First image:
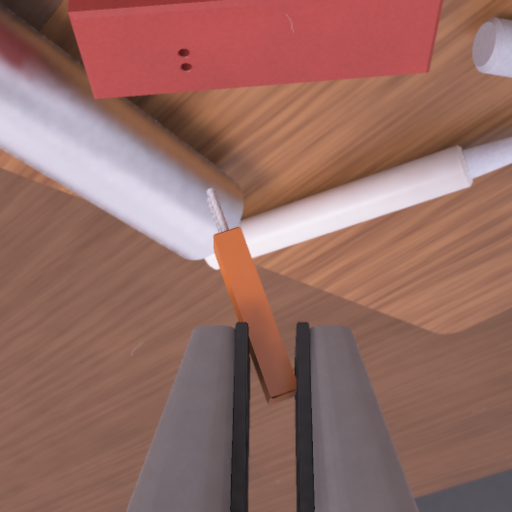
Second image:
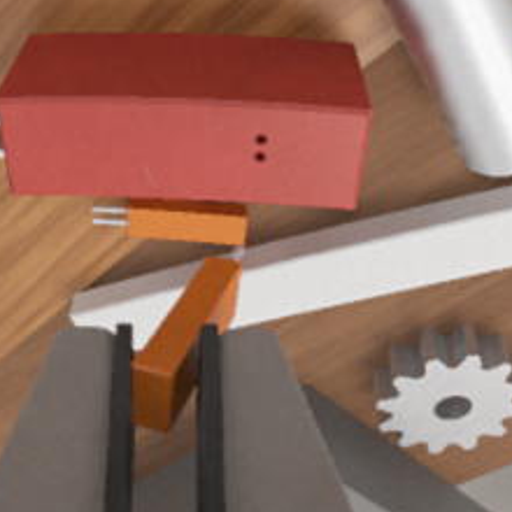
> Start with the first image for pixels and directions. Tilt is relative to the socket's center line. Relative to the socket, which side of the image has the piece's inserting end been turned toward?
Left
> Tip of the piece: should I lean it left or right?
Right.
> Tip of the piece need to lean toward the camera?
No
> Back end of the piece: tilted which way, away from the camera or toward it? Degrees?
Away from the camera, 14°
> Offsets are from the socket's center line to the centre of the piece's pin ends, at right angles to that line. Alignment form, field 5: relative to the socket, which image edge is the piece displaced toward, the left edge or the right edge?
Right edge
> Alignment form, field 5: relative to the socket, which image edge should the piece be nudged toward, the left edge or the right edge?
Left edge
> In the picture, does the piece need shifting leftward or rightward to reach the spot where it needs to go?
It needs shifting leftward.
